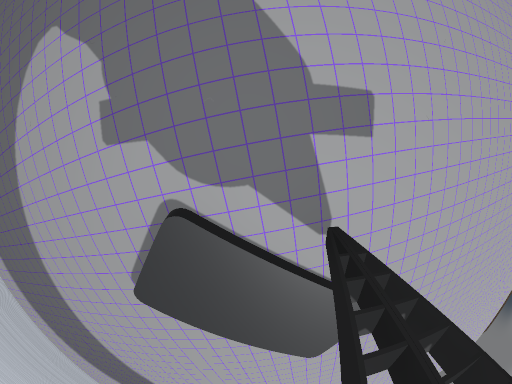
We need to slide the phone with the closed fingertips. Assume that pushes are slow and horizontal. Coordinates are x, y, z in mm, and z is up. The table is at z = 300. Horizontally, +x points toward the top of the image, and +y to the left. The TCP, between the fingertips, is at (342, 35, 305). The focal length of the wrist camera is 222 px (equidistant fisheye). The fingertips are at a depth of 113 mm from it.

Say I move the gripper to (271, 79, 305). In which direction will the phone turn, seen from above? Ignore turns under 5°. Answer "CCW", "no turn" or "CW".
no turn
